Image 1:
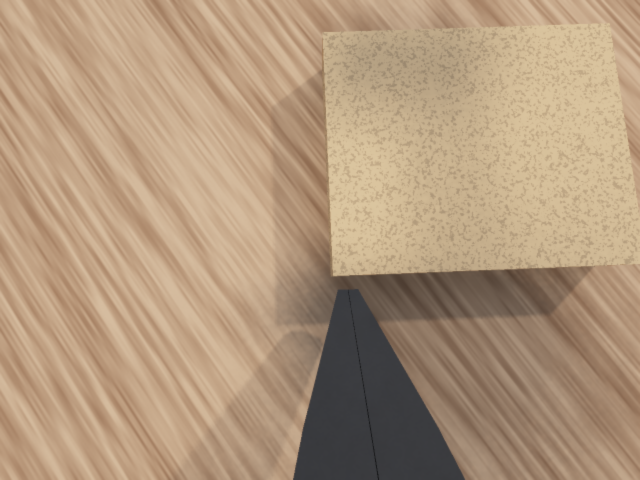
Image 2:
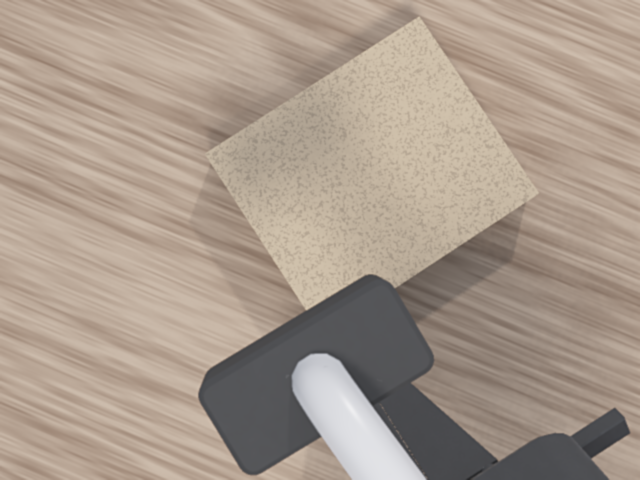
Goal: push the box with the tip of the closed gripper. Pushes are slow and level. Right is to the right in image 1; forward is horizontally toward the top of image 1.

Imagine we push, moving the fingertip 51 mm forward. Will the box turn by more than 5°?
Yes

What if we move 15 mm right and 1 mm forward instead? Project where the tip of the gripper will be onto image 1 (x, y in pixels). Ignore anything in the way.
(389, 299)
